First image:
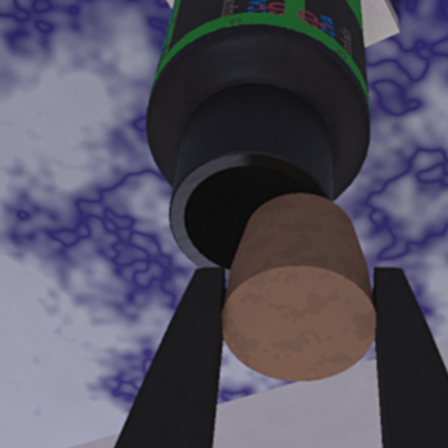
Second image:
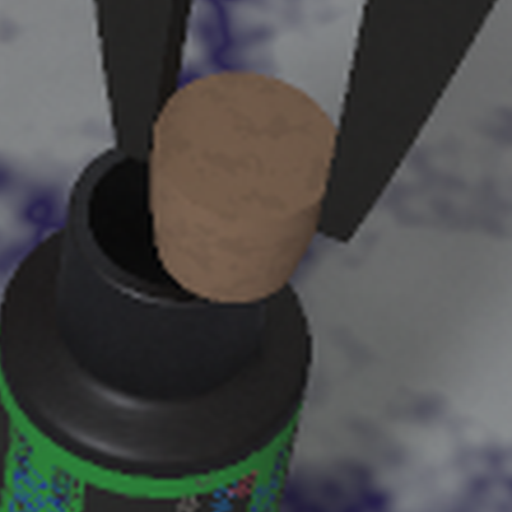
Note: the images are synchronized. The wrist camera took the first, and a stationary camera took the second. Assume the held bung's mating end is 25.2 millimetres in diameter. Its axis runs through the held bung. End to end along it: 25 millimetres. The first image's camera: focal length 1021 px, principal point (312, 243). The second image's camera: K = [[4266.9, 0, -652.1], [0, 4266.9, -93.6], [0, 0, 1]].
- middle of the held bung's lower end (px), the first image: (300, 238)
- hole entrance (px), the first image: (251, 221)
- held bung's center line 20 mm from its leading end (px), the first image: (299, 308)
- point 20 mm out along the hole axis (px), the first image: (245, 289)
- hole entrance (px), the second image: (173, 217)
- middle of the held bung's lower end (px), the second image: (227, 243)
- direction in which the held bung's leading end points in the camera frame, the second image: [0.05, 0.64, 0.77]
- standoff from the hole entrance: 0.0023 m
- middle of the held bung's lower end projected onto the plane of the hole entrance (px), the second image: (226, 252)
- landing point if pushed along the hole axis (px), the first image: (300, 231)

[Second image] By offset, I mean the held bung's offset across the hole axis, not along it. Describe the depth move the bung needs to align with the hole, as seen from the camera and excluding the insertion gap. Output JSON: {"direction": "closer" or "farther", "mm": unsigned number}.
{"direction": "farther", "mm": 4.7}

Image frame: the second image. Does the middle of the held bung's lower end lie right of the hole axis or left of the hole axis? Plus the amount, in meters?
right, 0.0085 m

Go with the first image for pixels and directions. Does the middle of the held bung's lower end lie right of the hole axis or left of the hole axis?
right

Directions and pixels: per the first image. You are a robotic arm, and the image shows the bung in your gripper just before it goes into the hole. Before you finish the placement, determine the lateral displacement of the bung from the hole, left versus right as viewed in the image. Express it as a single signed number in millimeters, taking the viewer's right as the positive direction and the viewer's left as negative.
+9.5 mm

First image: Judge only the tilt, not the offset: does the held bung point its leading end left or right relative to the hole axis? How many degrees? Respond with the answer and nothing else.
0°

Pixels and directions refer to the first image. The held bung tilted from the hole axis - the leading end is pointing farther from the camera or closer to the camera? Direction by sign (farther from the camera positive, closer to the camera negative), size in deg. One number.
0

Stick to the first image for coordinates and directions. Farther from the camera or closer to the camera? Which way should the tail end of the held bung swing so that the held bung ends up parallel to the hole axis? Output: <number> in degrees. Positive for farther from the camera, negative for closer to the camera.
0
